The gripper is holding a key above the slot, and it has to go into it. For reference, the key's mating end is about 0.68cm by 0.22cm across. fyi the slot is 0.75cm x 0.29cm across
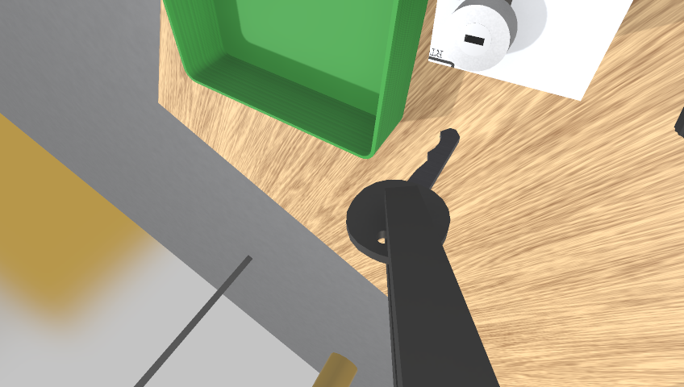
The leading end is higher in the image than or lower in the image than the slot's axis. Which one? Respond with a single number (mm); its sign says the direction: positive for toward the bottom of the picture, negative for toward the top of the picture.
9.0
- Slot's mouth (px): (474, 39)
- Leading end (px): (452, 131)
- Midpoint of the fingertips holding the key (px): (398, 206)
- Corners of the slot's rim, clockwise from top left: (465, 34), (484, 38), (482, 45), (463, 41)
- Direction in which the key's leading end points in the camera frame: [0.51, -0.64, 0.57]
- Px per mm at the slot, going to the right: 2.6
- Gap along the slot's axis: 43.8 mm
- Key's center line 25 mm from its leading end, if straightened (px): (422, 179)
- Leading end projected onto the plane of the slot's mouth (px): (491, 68)
